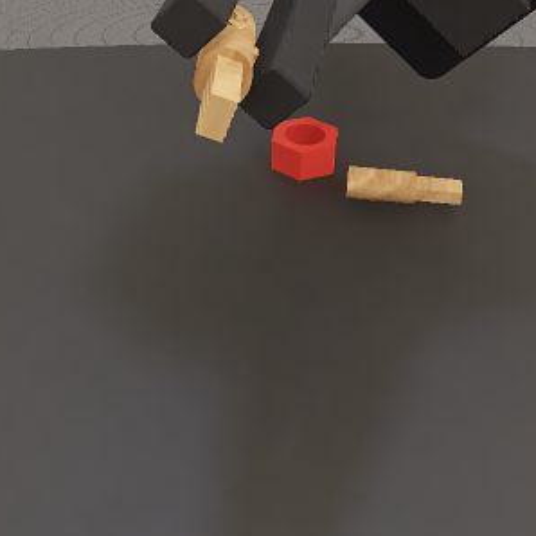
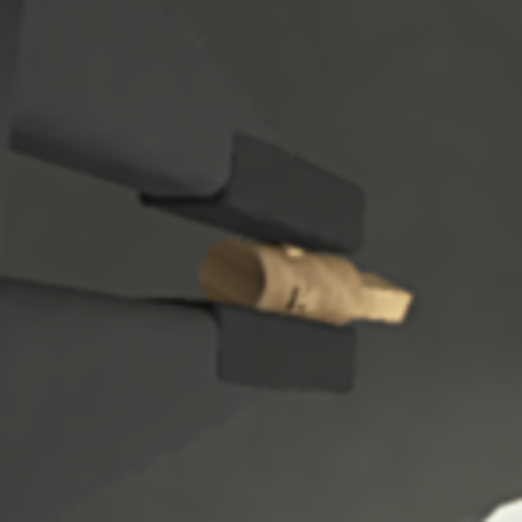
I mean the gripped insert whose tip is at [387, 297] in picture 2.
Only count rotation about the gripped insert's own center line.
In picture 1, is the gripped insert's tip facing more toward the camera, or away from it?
Toward

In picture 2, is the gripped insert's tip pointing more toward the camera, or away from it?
Away

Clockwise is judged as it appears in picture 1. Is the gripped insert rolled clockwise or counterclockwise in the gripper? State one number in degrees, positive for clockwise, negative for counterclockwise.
-23
